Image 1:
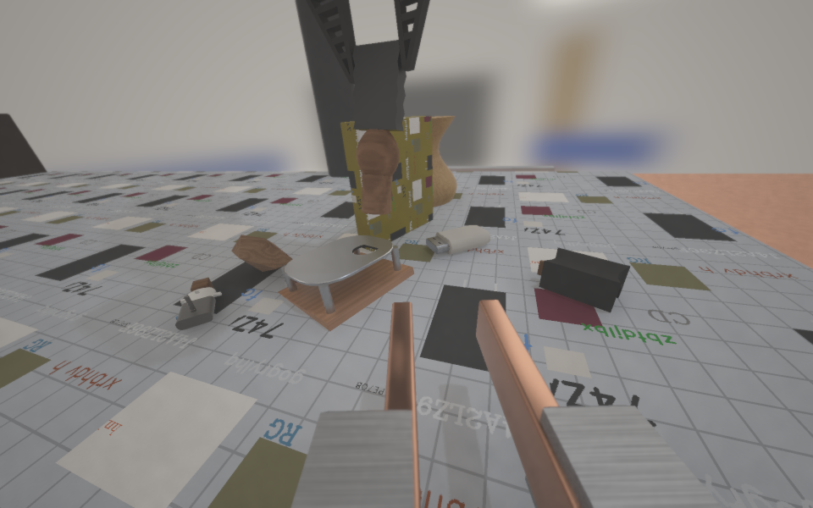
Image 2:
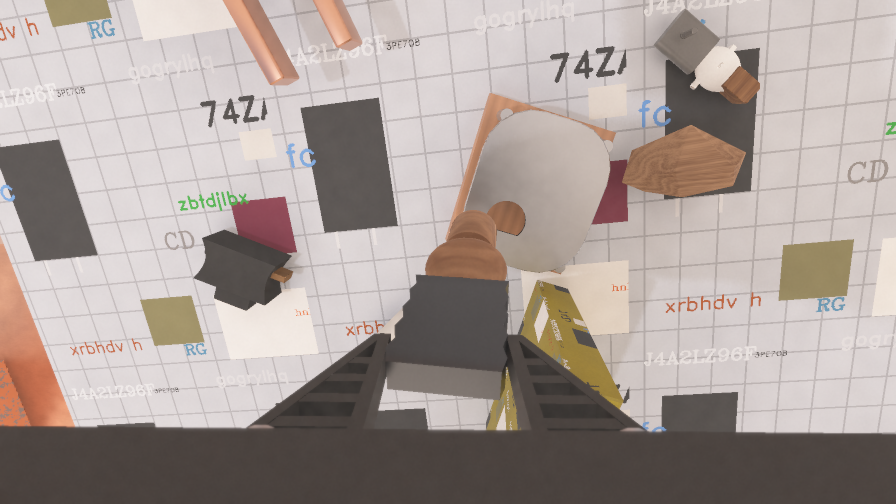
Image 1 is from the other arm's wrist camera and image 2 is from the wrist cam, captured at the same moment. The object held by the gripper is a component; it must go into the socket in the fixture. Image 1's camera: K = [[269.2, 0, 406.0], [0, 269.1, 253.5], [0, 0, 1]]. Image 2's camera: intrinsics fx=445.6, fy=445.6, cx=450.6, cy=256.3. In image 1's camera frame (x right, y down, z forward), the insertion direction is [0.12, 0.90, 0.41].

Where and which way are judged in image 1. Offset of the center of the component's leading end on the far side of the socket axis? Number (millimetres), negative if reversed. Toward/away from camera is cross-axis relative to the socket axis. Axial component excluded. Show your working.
Image 1: tip at [376, 211], socket at [365, 249]
Image 2: tip at [474, 230], socket at [505, 220]
Let g be the gap along the axis, d the offset away from image 1's camera, and s the offset to the right in image 1
s ≈ 10.6 mm
In image 1 it looks 19.4 mm out along the axis: 0.93 g + 0.37 d - 0.01 s = 19.4
In image 2 it looks -2.2 mm out along the axis: 0.25 g + 0.96 d + 0.1 s = -2.2
Solving: g = 24.9 mm, d = -9.9 mm
Final answer: -9.9
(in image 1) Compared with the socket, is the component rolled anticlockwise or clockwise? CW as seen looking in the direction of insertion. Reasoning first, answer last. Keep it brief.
Across its tip, its midline runs from [365, 210] to [388, 213]
Matched to the socket, that would run from [367, 209] to [386, 214]
So it's rolled about 15° anticlockwise
Final answer: Anticlockwise
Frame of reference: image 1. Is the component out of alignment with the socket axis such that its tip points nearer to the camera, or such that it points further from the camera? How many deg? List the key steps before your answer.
If it were straight, the component would be seen about 76° from end-on
It's seen about 79° from end-on
Its tail end leans 79 - 76 = 3° further from the camera, so its tip points nearer to the camera
Final answer: 3 deg nearer
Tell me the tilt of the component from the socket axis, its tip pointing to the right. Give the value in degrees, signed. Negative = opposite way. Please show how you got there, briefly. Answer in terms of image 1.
Tip at [376, 211]
50 mm back along its center line: [378, 113]
If it were straight, that would be at [359, 113]
The difference has a component of 19.5 px to the right
At about 2.01 px/mm, that's 19.5 / 2.01 = 9.7 mm
Its tail end leans asin(9.7 / 50) = 11° that way, so its tip points to the left
Final answer: -11
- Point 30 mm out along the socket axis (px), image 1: [355, 202]
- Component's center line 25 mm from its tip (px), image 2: [467, 262]
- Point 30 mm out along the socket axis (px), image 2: [515, 239]
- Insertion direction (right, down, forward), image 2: [0.00, -0.30, 0.95]
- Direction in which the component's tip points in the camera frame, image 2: [0.13, -0.44, 0.89]
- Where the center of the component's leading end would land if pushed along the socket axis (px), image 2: [471, 216]
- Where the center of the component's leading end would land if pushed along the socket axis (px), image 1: [383, 251]
